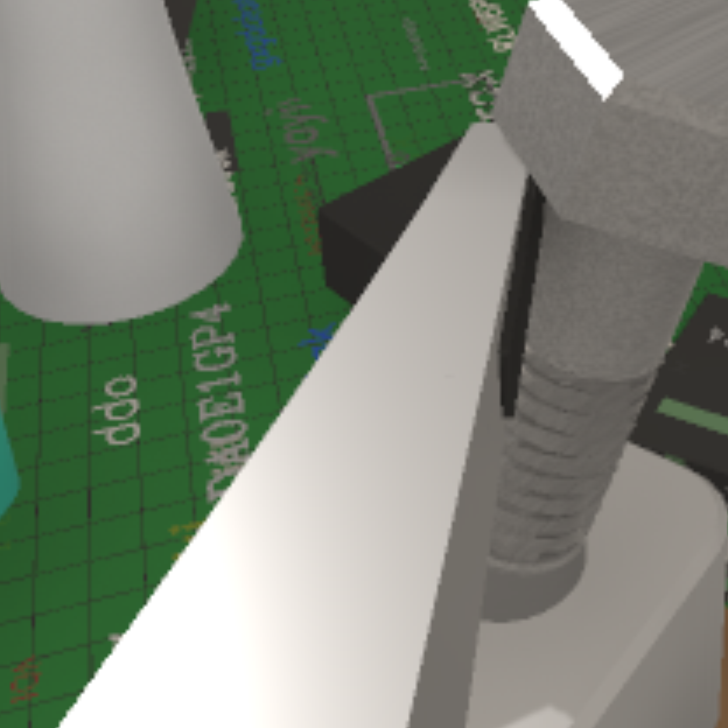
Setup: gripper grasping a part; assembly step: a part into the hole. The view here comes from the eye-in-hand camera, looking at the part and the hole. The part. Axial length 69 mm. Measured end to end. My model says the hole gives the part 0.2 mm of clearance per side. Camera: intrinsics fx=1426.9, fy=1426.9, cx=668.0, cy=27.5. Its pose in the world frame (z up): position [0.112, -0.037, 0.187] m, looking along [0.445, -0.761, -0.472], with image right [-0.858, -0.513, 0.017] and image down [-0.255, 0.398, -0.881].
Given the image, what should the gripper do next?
Tilt the part's top 18.6° left, pivoting on its tip. Move the part 1 mm left and 2 mm to the far side. Then guide it straight in.
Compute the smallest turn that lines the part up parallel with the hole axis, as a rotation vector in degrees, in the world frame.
[-12, 14, 0]
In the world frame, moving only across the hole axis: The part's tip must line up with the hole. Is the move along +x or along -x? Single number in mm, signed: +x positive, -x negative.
2
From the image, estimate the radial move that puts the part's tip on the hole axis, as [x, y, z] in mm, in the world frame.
[1.6, -1.0, 0.0]
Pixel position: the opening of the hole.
(506, 555)
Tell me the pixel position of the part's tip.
(509, 515)
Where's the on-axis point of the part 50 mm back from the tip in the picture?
(640, 186)
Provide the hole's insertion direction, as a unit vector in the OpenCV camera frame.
[-0.02, 0.88, 0.47]
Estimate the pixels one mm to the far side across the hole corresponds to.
6.2
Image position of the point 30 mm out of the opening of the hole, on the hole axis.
(497, 374)
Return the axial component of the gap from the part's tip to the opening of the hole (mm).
9 mm
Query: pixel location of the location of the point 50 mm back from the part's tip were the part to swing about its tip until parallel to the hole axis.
(492, 178)
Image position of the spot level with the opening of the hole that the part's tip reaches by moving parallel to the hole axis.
(511, 565)
